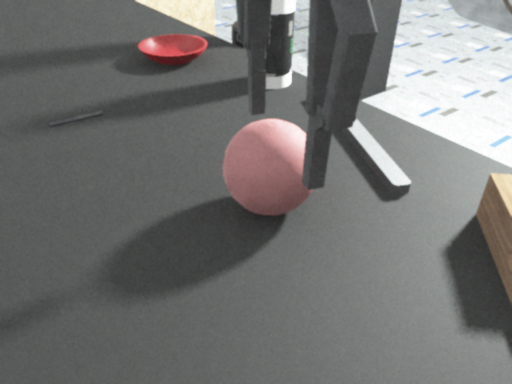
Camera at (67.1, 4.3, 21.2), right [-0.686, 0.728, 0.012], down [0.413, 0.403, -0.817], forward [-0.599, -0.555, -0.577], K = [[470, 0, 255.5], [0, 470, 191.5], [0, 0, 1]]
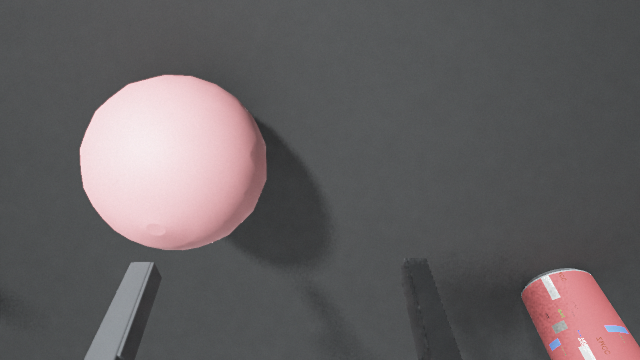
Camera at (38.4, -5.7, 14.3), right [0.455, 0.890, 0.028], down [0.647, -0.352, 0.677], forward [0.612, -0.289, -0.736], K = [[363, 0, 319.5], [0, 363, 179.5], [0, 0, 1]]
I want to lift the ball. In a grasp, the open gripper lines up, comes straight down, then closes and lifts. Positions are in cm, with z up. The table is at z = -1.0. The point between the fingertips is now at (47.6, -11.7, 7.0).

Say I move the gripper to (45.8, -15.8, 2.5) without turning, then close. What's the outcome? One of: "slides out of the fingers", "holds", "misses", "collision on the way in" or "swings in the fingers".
holds

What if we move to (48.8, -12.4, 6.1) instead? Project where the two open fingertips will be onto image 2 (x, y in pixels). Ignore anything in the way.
(174, 268) and (389, 265)

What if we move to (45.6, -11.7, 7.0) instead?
(112, 239) and (381, 235)

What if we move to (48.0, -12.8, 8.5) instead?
(127, 322) and (381, 317)

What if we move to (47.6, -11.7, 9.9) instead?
(128, 356) and (420, 349)

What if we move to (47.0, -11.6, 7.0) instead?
(146, 260) and (397, 256)

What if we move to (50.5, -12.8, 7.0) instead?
(188, 312) and (396, 308)
